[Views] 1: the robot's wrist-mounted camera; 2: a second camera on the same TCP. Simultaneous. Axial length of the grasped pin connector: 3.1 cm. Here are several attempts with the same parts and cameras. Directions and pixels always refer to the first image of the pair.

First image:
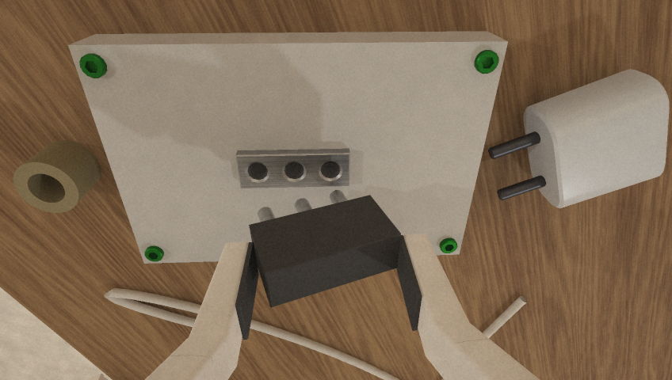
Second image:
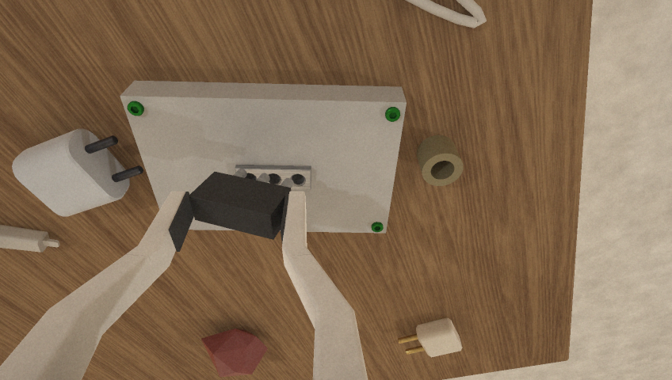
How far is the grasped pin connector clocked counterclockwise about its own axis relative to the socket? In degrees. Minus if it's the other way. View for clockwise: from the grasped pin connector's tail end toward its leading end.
1
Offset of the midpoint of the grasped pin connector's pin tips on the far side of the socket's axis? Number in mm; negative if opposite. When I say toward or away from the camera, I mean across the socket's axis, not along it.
7
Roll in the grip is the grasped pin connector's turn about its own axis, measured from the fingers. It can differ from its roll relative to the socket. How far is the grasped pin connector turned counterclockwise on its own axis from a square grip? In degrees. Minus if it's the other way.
-1
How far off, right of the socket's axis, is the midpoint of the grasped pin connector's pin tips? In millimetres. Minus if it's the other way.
3
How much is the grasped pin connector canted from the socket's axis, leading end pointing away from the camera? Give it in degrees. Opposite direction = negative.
-1
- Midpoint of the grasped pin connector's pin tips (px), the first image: (301, 204)
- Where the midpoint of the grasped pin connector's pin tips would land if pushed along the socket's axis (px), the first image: (302, 190)

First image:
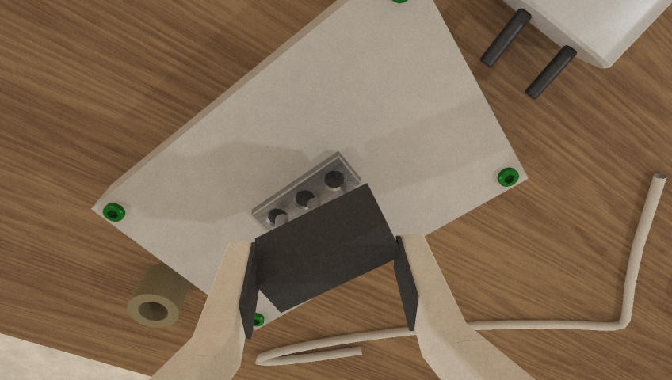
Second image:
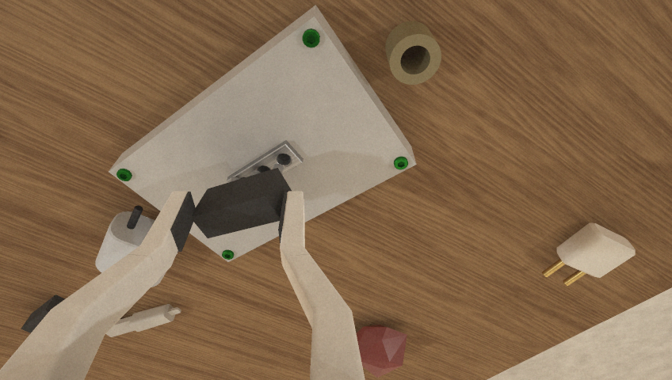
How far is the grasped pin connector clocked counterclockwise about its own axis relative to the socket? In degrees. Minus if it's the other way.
-11
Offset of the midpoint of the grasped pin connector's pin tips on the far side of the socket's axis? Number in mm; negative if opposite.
0
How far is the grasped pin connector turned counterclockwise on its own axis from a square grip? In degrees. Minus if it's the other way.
24
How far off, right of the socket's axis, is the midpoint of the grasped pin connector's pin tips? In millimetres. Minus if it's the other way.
3
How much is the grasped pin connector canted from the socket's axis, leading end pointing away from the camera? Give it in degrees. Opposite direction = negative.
0
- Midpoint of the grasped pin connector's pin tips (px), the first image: (314, 203)
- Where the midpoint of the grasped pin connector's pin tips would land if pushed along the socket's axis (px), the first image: (314, 200)

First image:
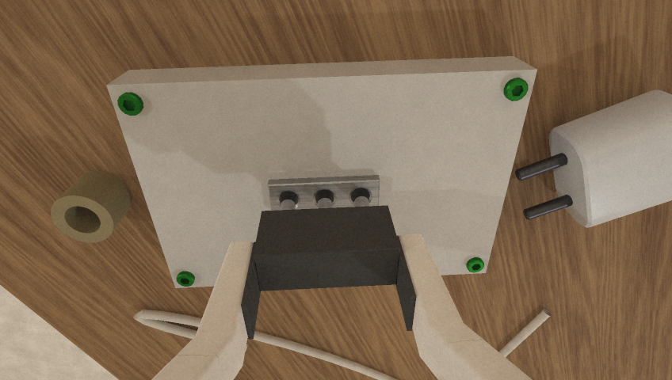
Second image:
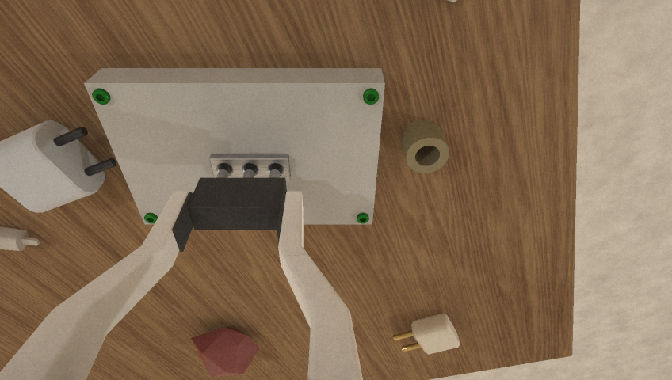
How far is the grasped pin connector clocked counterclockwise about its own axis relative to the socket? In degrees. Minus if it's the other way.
0
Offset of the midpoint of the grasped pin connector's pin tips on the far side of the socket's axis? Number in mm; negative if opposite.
0
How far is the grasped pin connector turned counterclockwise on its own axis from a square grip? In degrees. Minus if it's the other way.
0
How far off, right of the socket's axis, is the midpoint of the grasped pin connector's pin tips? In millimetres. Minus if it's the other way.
0
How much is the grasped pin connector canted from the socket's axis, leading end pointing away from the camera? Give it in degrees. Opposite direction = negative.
0
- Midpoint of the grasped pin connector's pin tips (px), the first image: (324, 203)
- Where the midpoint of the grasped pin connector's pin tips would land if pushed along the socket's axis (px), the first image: (324, 198)

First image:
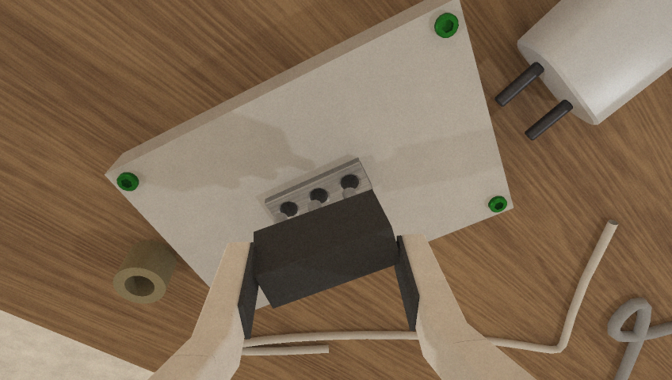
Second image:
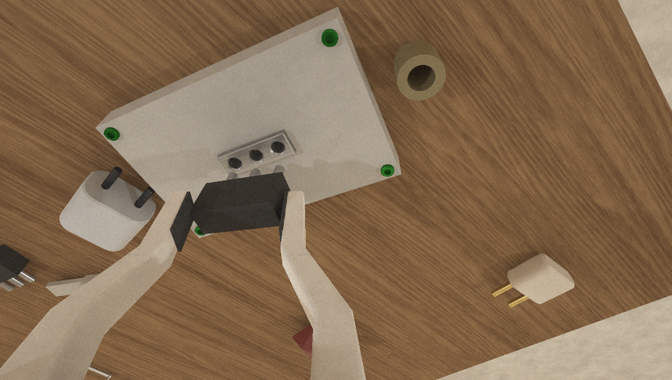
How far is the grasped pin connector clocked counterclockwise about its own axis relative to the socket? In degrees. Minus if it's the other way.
-8
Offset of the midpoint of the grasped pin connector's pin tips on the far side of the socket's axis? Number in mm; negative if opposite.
-3
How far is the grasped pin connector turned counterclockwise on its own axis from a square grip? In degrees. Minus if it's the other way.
16
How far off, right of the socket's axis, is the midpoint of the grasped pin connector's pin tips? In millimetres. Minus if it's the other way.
-2
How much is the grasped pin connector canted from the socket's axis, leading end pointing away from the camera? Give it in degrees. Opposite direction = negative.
1
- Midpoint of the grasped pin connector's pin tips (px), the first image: (314, 206)
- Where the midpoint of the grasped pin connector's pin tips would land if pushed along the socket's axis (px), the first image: (313, 191)
